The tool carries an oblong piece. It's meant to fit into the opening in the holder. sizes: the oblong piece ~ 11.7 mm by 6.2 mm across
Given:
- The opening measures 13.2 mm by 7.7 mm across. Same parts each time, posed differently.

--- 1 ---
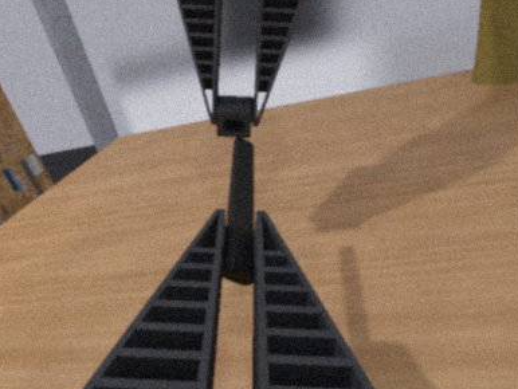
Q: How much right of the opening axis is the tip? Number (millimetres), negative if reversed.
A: 6.3
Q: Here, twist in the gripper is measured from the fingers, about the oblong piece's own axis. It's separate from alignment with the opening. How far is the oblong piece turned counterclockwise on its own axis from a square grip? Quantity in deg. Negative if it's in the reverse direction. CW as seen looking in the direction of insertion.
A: -29
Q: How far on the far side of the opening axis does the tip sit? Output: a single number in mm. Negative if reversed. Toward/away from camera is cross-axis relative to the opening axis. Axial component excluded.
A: 1.9
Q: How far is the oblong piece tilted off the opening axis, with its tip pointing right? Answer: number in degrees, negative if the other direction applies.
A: 0
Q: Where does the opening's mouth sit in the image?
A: (233, 125)
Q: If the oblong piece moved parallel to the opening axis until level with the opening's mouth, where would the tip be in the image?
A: (244, 129)
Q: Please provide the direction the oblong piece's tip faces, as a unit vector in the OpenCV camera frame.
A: [0.03, -0.66, 0.75]

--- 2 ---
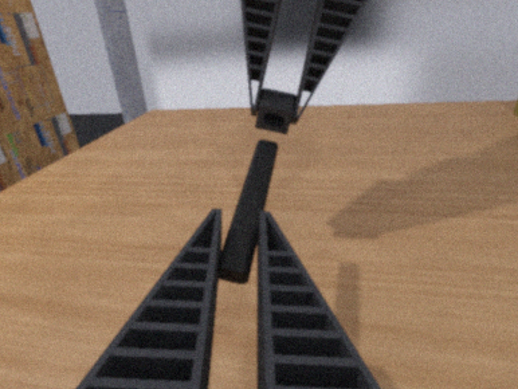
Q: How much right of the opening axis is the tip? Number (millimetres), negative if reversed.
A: -0.3
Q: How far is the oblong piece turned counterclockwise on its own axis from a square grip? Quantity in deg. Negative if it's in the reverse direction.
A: -5
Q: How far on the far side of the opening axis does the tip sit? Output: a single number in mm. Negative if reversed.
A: 2.6
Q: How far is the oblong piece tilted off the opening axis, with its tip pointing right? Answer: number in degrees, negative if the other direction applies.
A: 2
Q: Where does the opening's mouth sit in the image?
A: (273, 120)
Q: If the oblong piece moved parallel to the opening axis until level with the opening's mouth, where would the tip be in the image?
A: (272, 124)
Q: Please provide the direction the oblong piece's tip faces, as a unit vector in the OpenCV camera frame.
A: [0.19, -0.65, 0.73]

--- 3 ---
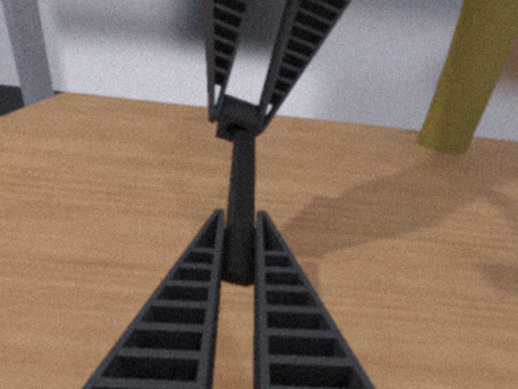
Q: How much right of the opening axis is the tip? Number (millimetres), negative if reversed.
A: 4.1
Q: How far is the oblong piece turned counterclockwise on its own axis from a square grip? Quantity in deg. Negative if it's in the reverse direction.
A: -16
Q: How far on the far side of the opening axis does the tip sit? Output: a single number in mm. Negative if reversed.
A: 0.8
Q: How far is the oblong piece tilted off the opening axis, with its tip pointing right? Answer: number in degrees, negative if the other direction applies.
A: 2
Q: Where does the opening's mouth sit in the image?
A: (236, 131)
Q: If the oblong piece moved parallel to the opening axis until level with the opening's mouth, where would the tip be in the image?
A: (244, 132)
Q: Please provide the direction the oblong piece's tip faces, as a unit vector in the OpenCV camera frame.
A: [0.04, -0.71, 0.70]

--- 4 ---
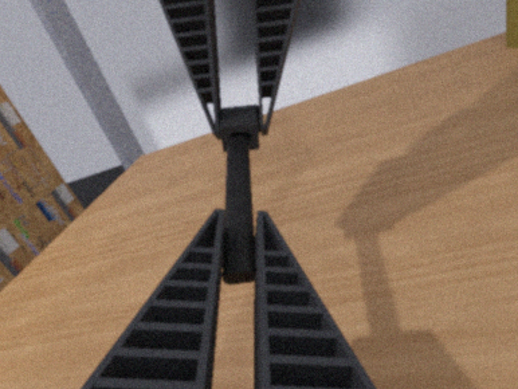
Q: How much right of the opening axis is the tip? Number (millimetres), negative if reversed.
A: -1.0
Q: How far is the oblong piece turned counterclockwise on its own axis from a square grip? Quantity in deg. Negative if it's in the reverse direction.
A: 14
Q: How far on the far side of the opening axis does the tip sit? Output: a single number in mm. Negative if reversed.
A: 1.4
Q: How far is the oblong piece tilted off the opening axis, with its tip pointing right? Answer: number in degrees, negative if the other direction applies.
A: -2
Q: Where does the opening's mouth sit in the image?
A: (239, 139)
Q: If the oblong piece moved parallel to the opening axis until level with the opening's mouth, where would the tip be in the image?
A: (237, 141)
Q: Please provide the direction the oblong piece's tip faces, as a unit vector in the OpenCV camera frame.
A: [-0.01, -0.68, 0.73]

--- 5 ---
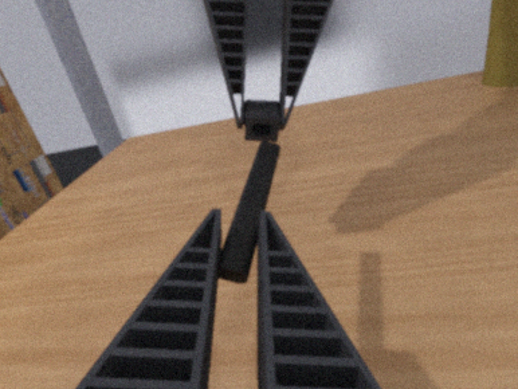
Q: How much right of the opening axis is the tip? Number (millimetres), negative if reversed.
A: 3.8
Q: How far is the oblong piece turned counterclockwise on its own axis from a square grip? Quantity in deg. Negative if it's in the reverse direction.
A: -6
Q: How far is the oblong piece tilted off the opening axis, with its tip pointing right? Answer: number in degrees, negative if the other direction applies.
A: 10
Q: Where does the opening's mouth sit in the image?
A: (261, 130)
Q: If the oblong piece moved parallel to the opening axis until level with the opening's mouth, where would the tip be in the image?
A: (268, 129)
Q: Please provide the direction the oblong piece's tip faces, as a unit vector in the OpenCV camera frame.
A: [0.21, -0.64, 0.74]

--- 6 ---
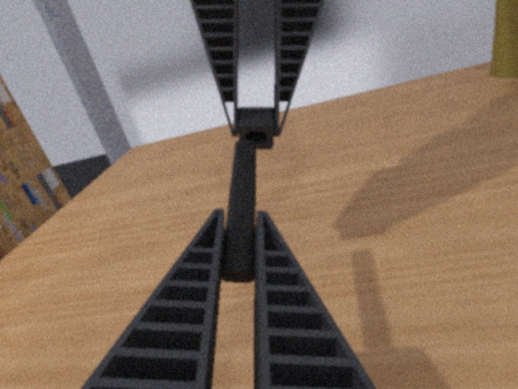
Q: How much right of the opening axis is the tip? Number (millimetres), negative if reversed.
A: -5.7
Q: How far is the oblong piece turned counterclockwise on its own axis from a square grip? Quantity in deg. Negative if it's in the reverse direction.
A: 0
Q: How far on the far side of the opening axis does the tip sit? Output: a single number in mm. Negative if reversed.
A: -1.6
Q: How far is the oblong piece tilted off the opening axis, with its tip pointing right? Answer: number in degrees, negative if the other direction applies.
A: 1
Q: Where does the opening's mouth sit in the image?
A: (256, 137)
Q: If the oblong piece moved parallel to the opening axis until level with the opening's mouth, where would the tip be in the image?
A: (246, 135)
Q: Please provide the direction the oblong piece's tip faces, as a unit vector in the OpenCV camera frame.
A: [0.05, -0.66, 0.75]

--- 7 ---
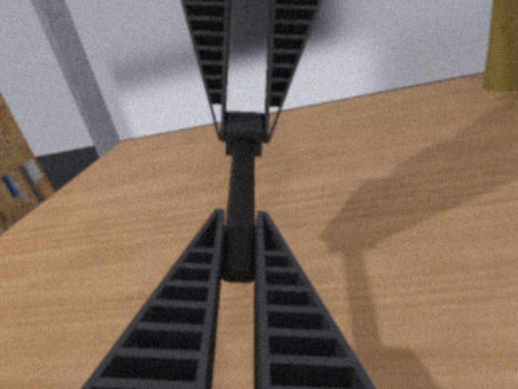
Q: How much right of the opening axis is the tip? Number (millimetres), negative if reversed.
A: 0.0
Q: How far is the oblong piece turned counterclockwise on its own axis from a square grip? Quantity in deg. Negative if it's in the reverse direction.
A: 0
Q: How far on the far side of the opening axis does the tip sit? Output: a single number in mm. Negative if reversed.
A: 0.0
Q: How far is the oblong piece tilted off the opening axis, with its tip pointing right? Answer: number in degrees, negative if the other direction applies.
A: 0
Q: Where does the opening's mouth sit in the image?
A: (243, 144)
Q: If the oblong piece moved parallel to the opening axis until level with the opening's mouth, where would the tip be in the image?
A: (243, 144)
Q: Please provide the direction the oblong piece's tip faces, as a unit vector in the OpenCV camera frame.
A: [0.03, -0.66, 0.75]
